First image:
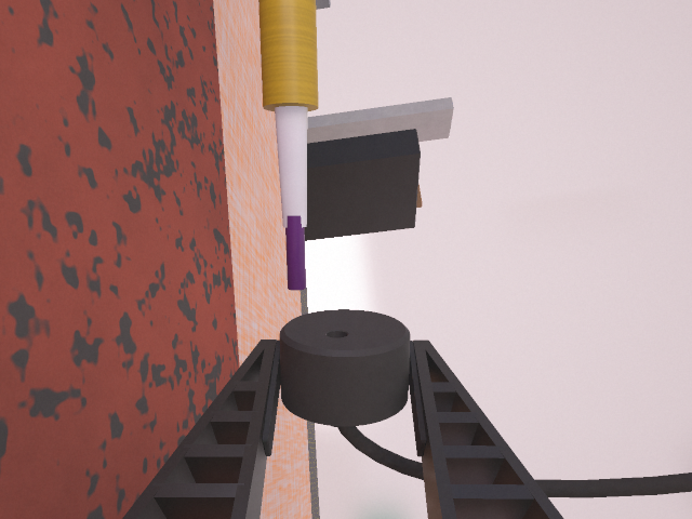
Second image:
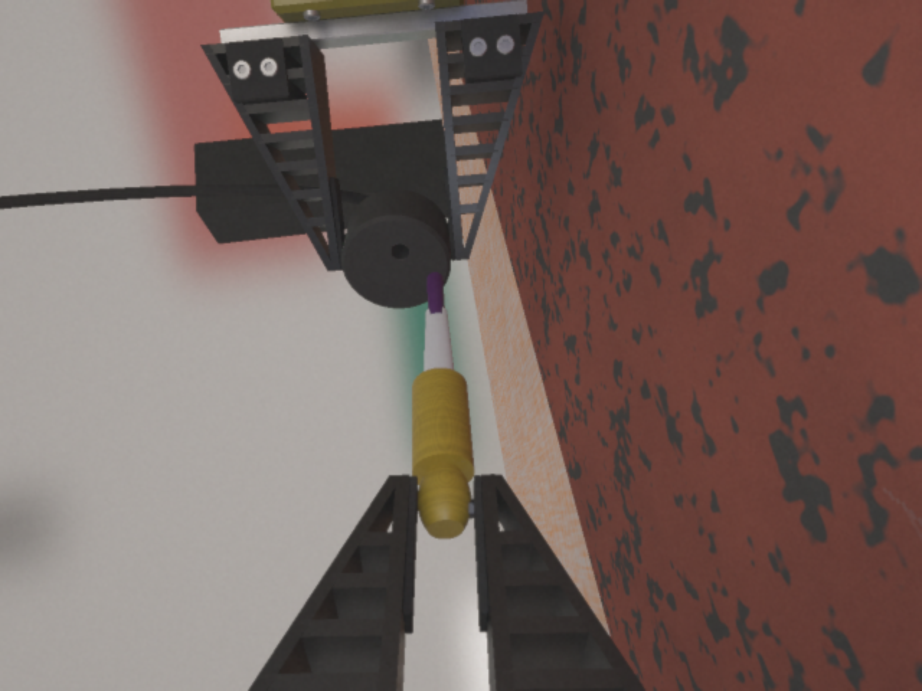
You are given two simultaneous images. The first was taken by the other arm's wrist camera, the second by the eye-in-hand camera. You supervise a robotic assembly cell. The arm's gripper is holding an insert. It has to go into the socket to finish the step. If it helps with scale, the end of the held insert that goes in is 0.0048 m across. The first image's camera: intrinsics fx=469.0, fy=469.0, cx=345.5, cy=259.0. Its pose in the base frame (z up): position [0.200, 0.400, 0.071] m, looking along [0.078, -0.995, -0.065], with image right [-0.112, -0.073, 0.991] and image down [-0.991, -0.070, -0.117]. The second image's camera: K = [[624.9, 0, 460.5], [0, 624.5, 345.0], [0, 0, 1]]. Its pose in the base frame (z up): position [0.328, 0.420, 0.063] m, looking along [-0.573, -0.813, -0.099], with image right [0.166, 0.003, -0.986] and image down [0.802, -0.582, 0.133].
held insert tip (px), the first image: [296, 288]
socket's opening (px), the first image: [337, 333]
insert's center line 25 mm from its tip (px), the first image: [293, 191]
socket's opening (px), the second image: [400, 252]
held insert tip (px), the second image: [435, 278]
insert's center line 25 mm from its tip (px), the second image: [437, 332]
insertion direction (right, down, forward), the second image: [-0.03, -0.64, 0.77]
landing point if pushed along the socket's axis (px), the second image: [435, 259]
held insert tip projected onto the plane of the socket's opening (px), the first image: [297, 328]
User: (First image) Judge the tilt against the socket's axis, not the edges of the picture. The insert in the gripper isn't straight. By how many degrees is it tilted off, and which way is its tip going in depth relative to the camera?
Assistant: 3°, tip toward the camera
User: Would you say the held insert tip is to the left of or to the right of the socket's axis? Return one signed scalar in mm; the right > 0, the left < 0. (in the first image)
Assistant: -10.3
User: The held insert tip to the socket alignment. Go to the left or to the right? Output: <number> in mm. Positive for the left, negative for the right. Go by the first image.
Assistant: -10.3
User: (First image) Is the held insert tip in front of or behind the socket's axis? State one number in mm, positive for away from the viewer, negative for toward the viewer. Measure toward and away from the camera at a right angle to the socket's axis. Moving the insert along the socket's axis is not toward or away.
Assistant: 4.2
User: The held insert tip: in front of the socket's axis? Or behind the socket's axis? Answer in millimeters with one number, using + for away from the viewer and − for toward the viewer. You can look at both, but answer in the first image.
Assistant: 4.2
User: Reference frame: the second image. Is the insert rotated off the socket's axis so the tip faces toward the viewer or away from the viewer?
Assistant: toward
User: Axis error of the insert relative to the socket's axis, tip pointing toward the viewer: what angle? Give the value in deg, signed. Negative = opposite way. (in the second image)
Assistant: 3
